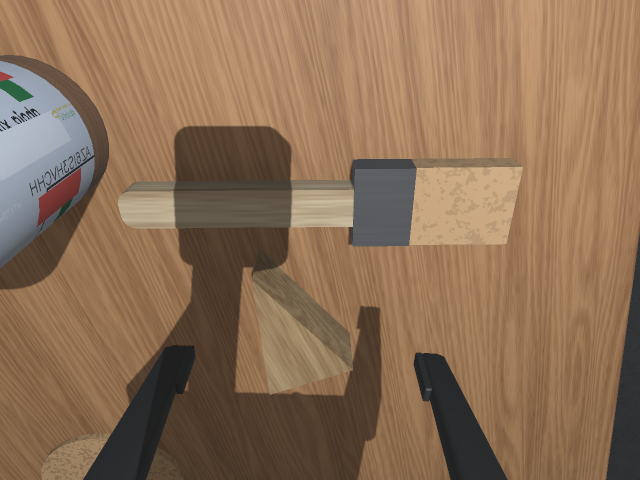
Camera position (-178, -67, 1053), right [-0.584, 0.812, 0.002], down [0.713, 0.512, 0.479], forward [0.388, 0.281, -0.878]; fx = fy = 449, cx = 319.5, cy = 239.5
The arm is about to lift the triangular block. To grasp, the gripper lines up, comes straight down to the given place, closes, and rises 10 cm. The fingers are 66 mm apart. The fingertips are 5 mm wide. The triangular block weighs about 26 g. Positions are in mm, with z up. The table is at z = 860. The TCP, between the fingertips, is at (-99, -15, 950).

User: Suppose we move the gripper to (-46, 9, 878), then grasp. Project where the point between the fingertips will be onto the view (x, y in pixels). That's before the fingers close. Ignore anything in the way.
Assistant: (288, 339)

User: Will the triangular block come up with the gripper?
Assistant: Yes.
